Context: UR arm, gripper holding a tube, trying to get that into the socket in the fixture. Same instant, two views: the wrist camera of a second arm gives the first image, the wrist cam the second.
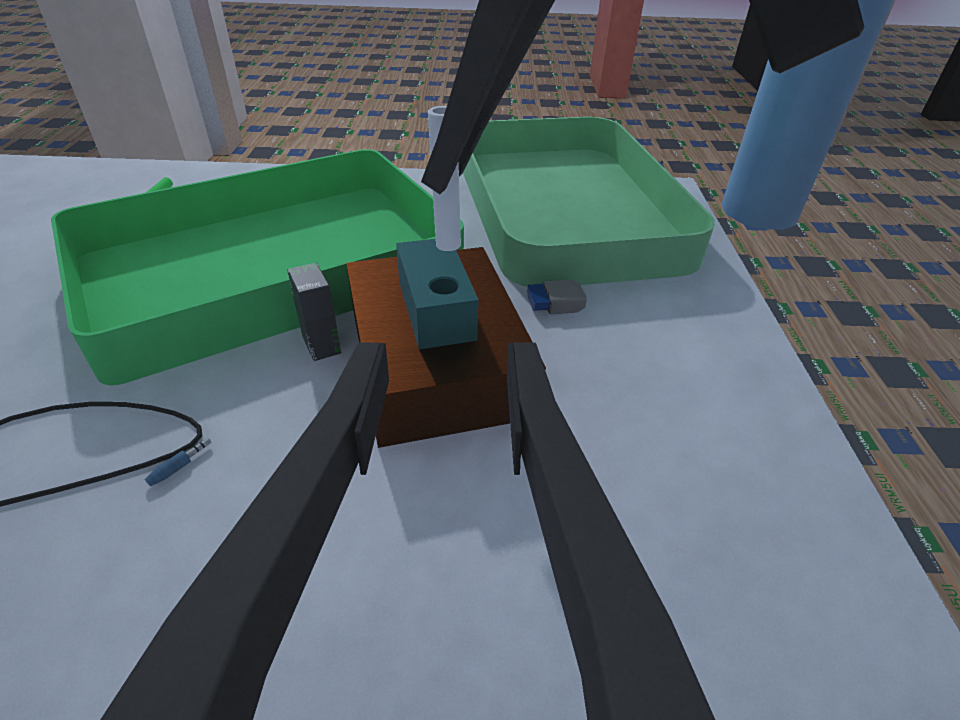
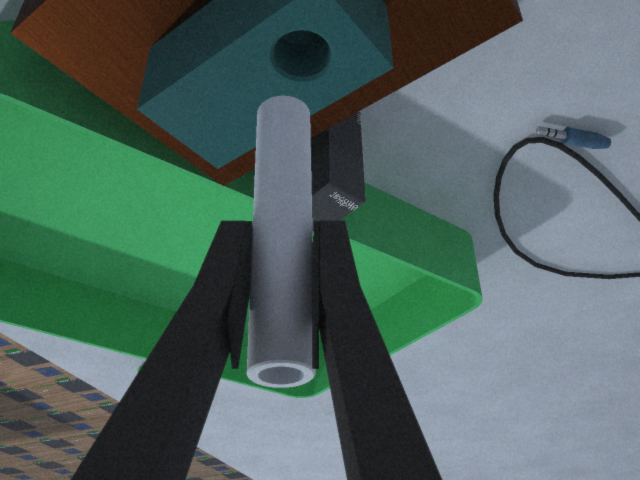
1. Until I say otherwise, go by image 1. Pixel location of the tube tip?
(448, 244)
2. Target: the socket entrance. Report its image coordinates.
(444, 285)
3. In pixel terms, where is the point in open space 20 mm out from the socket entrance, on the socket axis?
(443, 253)
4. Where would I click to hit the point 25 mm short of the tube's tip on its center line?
(446, 200)
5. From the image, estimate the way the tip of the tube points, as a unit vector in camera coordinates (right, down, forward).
[0.00, 0.74, 0.67]
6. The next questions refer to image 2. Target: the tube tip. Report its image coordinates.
(283, 115)
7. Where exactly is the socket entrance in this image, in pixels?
(302, 56)
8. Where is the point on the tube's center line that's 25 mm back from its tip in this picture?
(282, 195)
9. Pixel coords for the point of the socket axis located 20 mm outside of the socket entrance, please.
(301, 109)
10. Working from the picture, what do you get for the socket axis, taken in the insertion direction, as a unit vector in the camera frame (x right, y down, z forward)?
[-0.01, -0.82, 0.58]
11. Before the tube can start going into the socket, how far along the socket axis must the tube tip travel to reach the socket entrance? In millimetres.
23 mm
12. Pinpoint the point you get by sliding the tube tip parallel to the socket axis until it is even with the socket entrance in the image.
(285, 53)
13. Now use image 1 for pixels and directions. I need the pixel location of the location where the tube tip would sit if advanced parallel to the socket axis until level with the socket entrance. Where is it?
(448, 281)
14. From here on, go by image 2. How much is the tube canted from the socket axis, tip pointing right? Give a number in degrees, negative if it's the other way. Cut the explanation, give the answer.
-1.1
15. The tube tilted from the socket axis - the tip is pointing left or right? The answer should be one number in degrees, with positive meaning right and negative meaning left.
-1.1
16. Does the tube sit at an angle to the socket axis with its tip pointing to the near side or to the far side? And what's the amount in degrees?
1.4° to the near side
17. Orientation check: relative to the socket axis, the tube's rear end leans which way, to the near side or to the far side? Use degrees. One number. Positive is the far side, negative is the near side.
1.4
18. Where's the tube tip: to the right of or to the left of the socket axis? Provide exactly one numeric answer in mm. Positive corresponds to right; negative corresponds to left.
-4
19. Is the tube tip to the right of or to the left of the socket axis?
left
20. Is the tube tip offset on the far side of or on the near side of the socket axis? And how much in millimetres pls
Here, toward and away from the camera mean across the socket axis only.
1 mm to the near side
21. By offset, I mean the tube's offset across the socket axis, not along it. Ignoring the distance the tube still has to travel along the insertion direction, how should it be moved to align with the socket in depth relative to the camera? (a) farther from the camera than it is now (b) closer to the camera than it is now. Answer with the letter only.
a
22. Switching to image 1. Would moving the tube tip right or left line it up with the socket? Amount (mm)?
3 mm left
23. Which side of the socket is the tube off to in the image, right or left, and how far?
Right, 3 mm
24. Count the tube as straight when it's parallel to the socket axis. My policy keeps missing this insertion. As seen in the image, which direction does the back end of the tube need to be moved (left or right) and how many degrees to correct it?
Right, 1.7 degrees
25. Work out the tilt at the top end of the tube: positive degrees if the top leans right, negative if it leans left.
-1.7°
